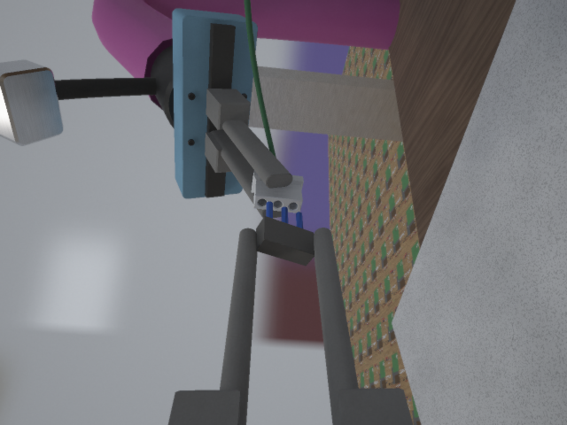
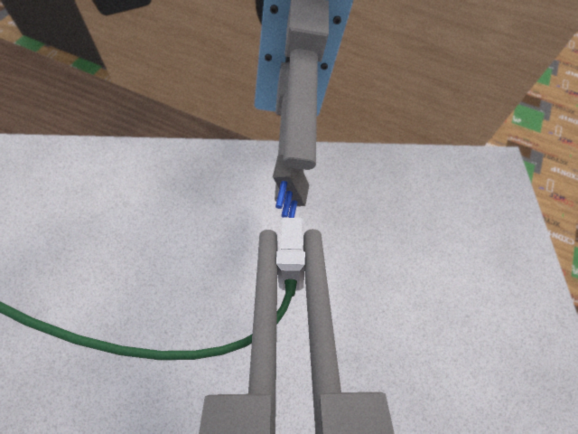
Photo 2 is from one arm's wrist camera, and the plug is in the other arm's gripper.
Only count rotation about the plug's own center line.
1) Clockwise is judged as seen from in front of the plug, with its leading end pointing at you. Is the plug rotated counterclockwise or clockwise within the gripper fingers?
Counterclockwise

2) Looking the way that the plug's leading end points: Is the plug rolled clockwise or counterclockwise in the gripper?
Clockwise

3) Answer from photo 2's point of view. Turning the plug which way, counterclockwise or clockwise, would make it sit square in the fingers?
Clockwise

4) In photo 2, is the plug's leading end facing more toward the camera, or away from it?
Toward

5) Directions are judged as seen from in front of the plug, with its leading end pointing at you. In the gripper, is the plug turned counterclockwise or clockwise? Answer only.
Counterclockwise
